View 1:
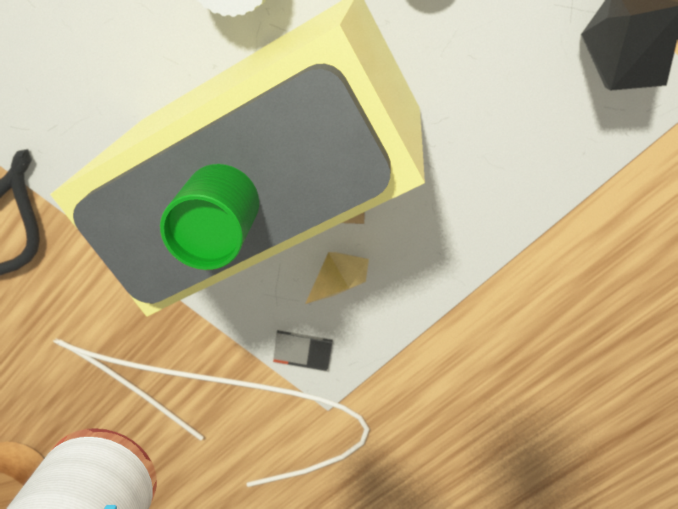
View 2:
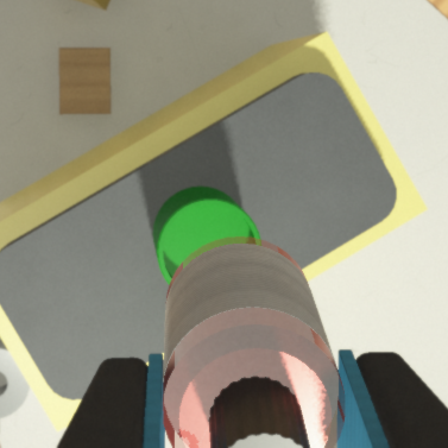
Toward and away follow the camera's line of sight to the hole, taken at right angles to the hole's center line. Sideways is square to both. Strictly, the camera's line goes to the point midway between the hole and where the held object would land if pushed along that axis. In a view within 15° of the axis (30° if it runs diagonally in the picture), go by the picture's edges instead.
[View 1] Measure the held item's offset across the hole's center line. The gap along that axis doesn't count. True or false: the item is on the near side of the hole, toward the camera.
False
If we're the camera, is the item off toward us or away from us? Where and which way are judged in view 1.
away from us
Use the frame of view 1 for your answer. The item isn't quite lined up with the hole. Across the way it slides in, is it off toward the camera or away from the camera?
away
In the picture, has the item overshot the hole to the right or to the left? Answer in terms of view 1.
It has overshot to the right.
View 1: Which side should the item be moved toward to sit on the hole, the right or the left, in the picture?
left
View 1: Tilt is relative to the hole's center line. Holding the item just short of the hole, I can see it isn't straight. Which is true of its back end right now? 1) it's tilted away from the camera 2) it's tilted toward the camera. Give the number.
2
